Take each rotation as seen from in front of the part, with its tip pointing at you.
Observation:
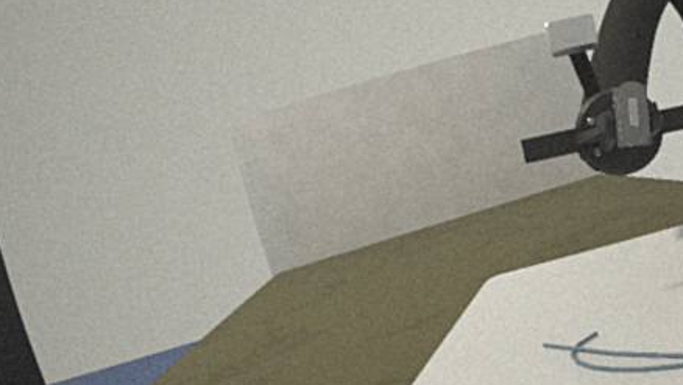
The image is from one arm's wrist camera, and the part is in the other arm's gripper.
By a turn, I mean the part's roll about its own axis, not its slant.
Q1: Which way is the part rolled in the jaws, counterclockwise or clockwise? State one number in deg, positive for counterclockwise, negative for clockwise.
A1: -7
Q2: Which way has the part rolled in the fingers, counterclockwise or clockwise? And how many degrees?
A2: Clockwise, 7 degrees
